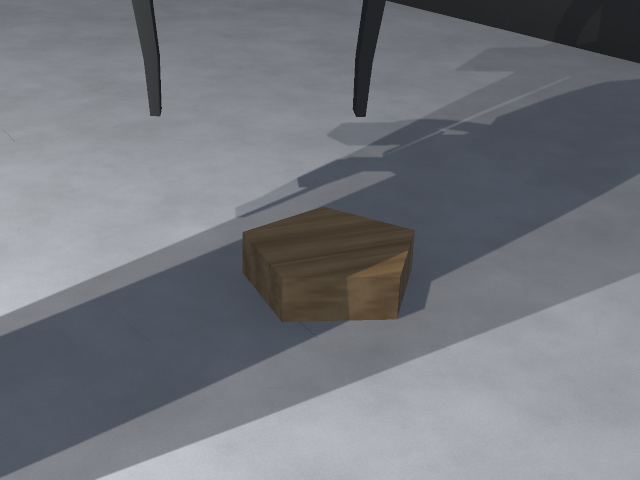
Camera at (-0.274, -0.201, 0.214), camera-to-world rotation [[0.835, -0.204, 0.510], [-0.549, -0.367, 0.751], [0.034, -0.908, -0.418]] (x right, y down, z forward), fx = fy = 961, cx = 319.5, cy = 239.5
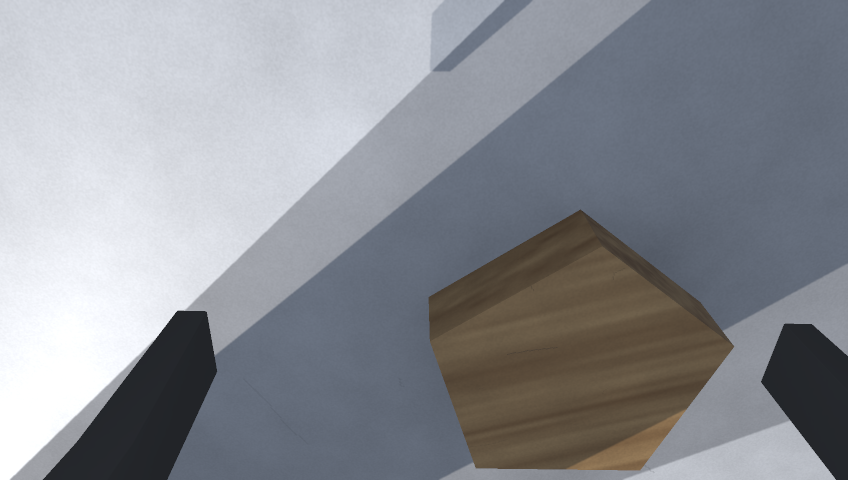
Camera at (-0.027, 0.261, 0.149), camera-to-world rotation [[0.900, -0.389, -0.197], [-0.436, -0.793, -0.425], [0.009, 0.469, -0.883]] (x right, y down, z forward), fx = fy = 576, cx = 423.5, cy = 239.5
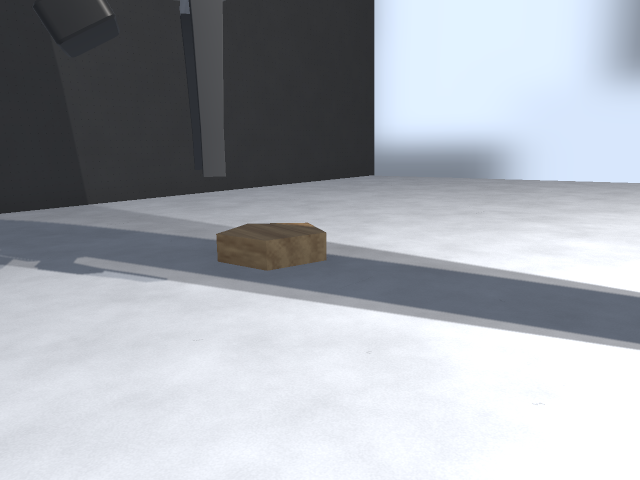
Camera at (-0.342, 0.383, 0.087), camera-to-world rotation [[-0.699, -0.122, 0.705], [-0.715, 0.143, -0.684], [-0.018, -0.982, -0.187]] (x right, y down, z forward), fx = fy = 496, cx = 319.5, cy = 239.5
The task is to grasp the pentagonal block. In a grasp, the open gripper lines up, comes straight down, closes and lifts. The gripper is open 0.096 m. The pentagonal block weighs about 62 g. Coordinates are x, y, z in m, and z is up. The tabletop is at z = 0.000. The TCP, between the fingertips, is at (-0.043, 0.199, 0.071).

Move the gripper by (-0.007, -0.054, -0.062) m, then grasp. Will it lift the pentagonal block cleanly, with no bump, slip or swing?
No

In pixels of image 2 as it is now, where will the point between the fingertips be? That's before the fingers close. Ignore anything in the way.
(516, 353)

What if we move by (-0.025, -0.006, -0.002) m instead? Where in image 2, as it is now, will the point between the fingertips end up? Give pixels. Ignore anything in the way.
(380, 411)

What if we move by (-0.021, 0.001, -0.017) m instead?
(386, 331)
